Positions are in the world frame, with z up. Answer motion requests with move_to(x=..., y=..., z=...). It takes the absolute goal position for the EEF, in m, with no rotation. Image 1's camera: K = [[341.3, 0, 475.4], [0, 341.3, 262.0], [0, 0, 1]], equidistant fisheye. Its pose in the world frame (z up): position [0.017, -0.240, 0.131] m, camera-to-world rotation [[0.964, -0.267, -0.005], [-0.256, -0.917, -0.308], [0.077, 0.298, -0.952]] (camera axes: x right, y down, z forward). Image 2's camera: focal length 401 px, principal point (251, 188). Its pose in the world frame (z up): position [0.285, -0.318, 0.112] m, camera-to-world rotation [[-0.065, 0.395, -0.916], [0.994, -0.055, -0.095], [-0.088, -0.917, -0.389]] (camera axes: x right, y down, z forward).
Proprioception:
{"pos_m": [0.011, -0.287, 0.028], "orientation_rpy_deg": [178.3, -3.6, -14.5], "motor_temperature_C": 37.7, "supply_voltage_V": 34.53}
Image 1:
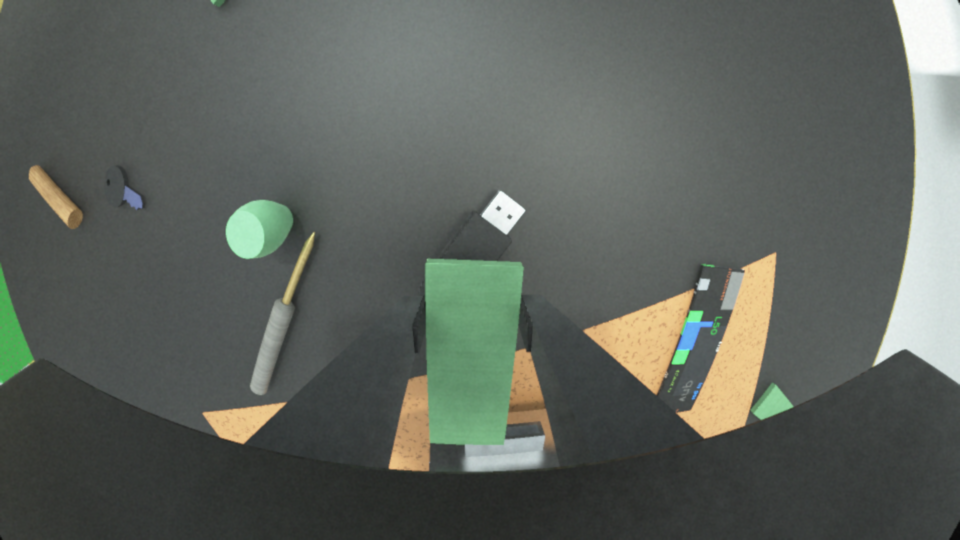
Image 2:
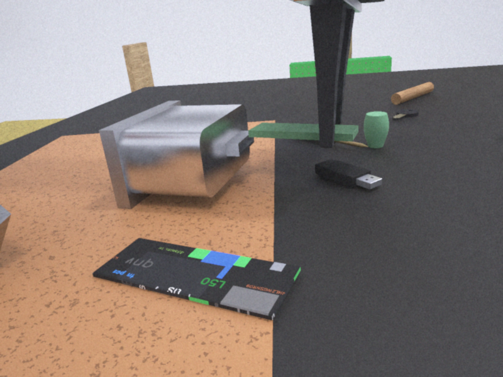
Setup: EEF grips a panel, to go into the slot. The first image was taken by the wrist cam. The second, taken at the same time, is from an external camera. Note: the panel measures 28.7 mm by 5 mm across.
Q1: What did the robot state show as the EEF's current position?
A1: [0.011, -0.287, 0.028]
